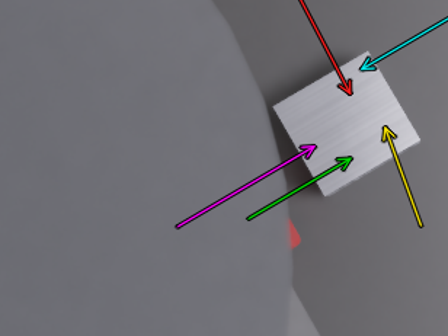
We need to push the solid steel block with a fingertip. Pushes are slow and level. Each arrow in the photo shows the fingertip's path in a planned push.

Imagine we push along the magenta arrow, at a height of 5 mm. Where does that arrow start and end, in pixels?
From (177, 226) to (314, 146)

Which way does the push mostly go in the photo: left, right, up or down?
right

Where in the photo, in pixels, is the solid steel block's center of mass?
(348, 125)

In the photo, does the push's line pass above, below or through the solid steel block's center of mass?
Through it

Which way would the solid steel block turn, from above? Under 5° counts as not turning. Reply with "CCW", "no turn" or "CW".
no turn
